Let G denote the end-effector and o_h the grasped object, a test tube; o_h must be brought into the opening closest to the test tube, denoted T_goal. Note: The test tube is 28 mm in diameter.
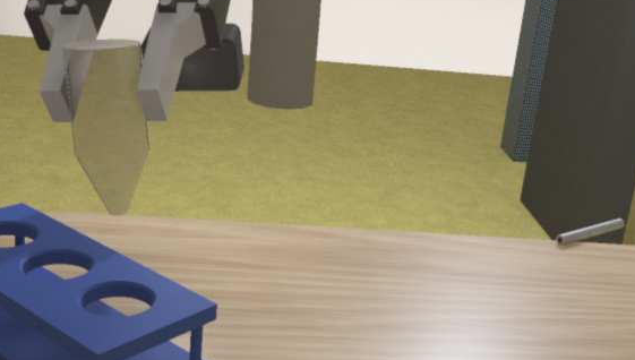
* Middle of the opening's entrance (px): (117, 298)
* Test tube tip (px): (118, 212)
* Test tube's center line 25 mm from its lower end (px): (112, 150)
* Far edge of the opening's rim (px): (117, 281)
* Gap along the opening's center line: 37.3 mm
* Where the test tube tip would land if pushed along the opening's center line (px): (117, 297)
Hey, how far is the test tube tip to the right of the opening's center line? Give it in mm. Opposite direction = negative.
0.0
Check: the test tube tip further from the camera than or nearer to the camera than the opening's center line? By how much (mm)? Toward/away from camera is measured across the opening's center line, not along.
Further, 0.3 mm
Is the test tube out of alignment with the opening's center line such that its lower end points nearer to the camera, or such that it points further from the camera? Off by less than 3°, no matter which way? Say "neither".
Nearer
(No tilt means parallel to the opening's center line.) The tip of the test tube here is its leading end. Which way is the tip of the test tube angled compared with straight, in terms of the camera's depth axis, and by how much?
Toward the camera, 4°
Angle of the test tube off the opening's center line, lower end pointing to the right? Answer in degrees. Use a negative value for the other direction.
6
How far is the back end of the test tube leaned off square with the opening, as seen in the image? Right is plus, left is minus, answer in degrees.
-6°
